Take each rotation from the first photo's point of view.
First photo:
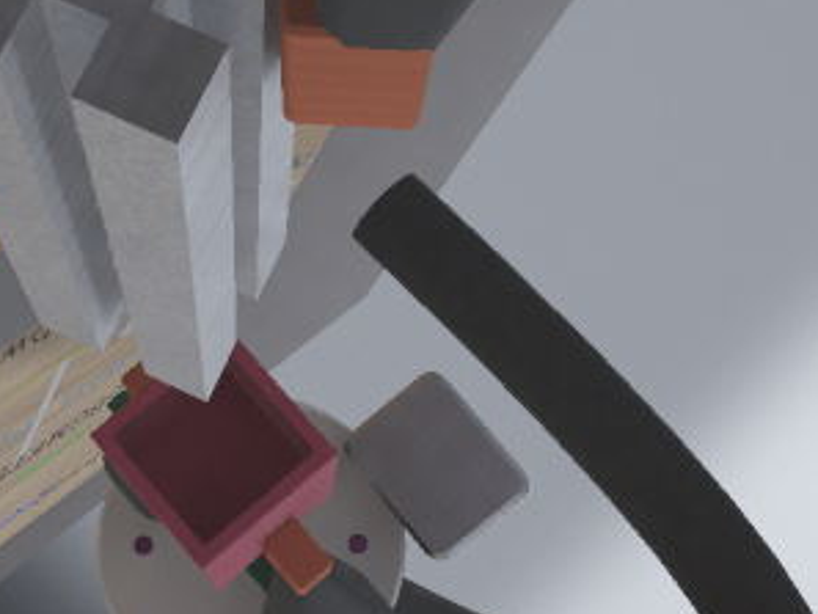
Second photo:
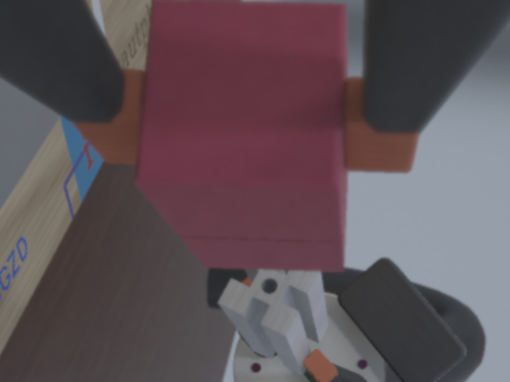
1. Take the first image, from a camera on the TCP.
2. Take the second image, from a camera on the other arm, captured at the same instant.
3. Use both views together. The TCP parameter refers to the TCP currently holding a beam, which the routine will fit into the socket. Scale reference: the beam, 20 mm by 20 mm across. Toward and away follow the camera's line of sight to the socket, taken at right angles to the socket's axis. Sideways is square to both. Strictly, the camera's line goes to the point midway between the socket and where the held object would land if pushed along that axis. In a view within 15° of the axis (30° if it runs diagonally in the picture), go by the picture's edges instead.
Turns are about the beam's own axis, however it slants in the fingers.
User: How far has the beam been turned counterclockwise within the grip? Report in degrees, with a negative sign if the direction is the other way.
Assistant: -22
